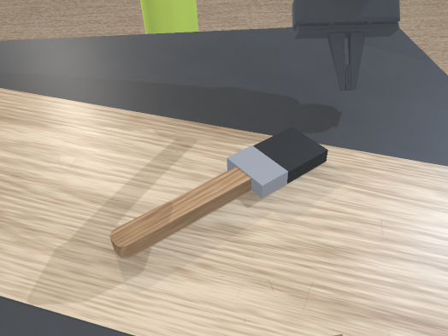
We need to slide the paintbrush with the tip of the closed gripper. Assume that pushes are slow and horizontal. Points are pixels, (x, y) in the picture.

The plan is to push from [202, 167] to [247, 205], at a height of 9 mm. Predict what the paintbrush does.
It slides, and turns counterclockwise by about 30° (seen from above).
